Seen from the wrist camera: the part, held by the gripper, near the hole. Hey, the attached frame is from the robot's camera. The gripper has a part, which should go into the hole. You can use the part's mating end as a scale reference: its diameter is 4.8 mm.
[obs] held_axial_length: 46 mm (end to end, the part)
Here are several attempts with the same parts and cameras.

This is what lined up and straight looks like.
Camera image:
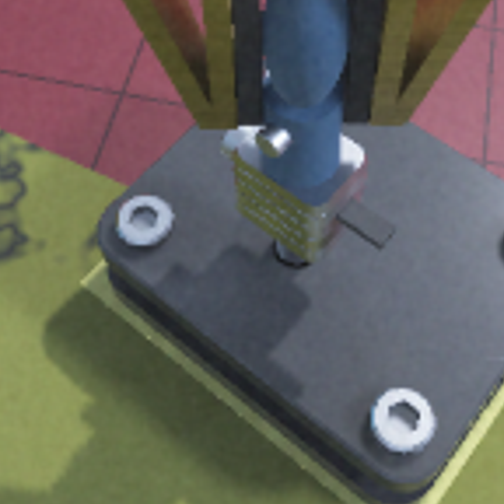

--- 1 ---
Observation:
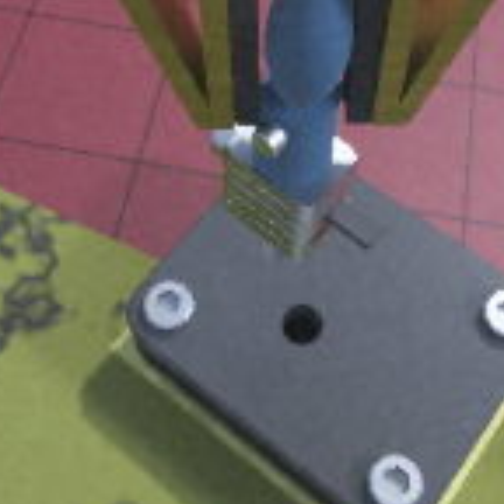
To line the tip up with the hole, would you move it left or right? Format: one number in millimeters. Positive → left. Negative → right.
-3.3
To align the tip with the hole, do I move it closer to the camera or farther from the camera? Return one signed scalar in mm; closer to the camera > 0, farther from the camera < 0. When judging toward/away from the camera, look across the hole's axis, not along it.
+1.9
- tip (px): (278, 243)
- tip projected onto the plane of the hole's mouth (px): (277, 309)

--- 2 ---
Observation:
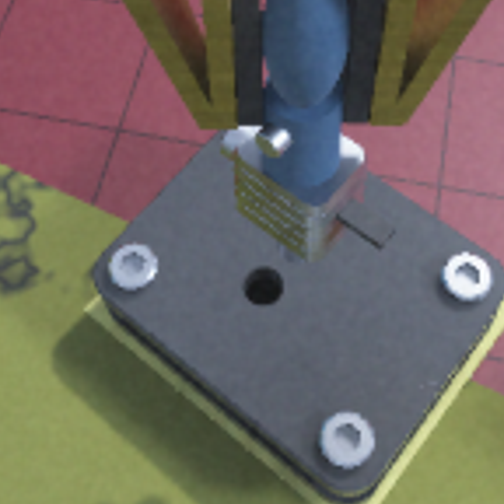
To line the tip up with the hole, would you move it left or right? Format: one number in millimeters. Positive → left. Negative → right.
+4.7
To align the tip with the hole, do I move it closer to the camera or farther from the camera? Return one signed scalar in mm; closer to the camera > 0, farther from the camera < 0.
-3.6
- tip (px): (296, 245)
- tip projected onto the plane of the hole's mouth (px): (299, 308)

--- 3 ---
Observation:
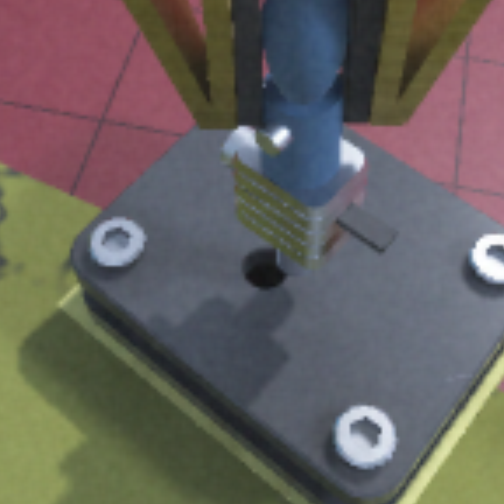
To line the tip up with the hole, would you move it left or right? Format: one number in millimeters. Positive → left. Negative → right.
+3.7
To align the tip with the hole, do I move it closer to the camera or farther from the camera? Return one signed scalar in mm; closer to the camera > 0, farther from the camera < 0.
-1.3
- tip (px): (297, 259)
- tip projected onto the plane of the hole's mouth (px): (296, 278)

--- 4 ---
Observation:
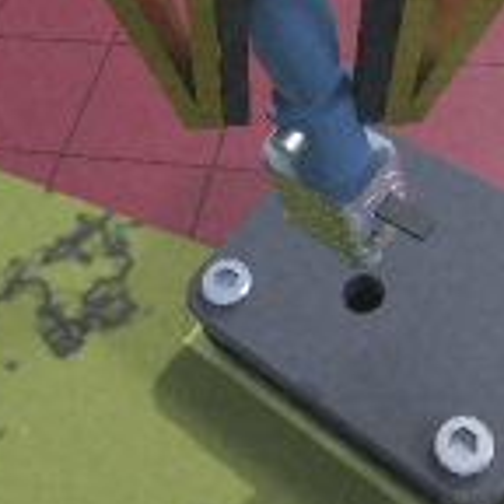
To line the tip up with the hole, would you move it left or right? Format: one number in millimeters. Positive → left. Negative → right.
+1.0
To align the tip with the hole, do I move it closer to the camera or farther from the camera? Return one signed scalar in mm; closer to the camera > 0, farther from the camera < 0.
-3.0
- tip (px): (360, 252)
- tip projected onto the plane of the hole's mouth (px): (375, 312)

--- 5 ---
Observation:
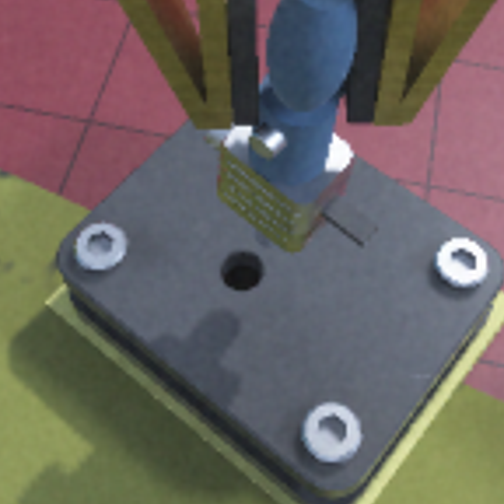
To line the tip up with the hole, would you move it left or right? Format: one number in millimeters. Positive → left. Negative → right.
+3.8
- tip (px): (271, 230)
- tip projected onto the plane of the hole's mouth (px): (271, 270)
